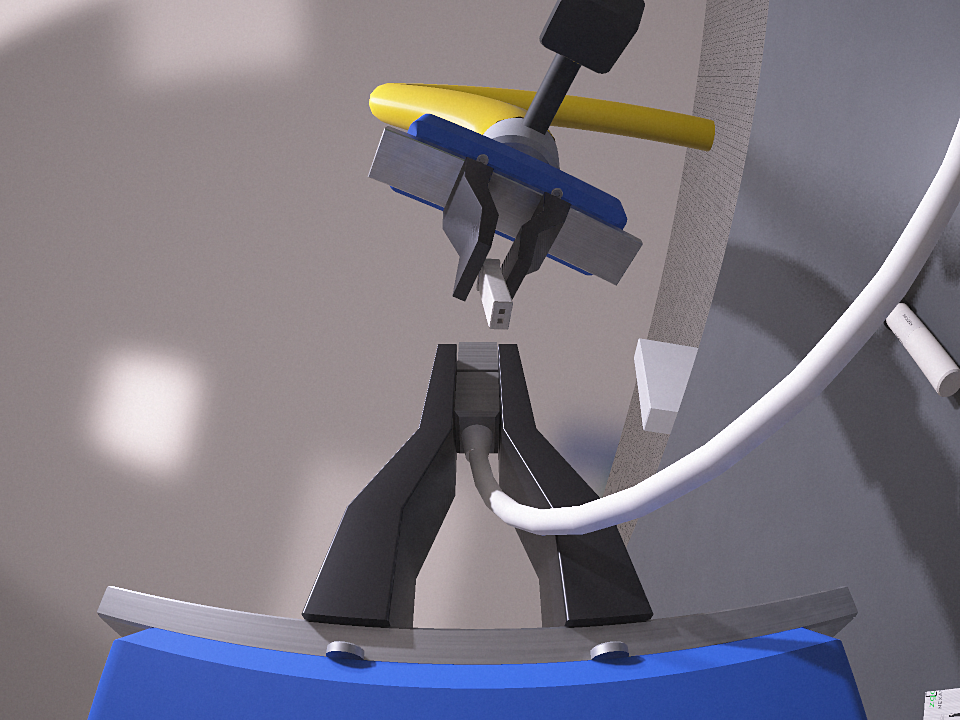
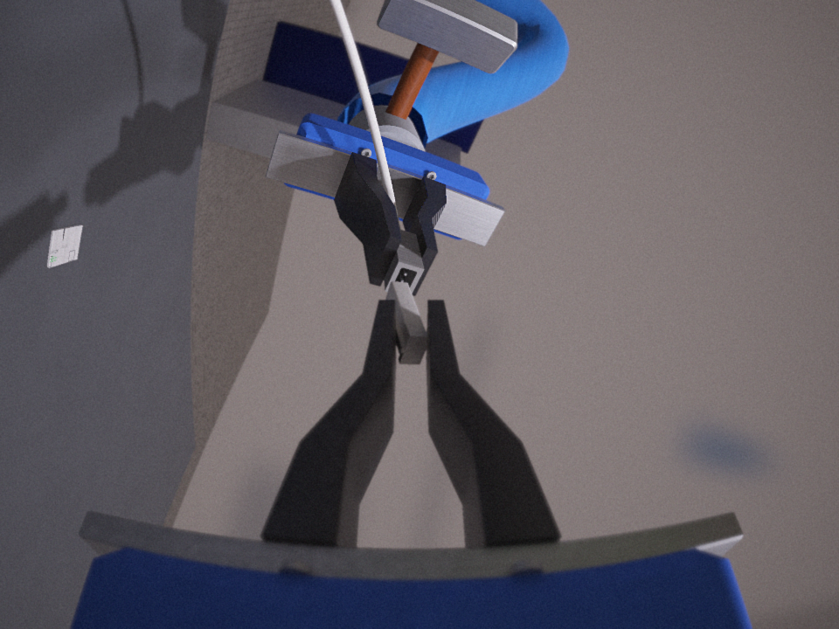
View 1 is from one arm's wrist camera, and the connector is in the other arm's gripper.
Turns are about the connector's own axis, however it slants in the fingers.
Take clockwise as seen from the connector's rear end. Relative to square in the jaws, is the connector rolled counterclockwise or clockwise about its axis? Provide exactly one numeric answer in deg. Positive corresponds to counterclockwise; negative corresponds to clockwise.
-16

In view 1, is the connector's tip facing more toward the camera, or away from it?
toward

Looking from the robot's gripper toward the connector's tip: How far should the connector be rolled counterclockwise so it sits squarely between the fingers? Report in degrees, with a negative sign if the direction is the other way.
+16
